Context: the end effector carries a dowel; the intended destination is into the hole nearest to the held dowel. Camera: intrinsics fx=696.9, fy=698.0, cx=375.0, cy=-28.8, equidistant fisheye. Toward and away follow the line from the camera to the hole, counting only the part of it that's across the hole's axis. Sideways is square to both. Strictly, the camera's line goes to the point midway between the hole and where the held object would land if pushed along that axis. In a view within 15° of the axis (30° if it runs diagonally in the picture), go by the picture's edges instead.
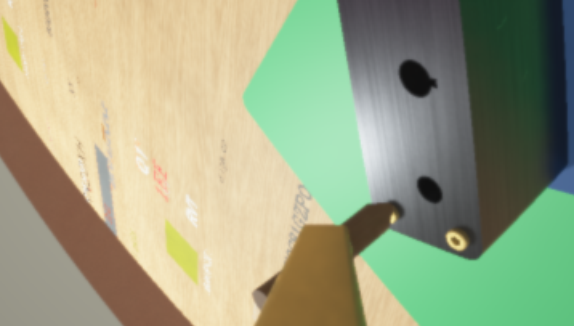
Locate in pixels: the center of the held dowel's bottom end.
[389, 206]
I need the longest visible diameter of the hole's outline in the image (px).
32 px
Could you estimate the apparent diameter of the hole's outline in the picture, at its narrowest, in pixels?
20 px
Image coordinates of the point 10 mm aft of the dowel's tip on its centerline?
[354, 235]
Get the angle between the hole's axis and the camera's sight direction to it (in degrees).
52°
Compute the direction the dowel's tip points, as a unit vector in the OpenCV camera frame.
[0.64, -0.31, 0.70]
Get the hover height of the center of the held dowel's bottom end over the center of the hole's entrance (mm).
12.2 mm
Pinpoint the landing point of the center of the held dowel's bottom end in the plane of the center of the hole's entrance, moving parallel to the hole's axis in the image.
[429, 174]
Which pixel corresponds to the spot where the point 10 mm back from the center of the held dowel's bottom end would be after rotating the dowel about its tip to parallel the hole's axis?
[353, 234]
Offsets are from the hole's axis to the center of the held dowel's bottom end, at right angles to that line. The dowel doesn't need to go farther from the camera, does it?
Yes, it does.
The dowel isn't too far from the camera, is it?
No, it isn't.
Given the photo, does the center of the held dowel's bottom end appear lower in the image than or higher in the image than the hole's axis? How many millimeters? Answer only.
higher, 2.3 mm
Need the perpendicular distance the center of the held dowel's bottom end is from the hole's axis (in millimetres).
3.9 mm
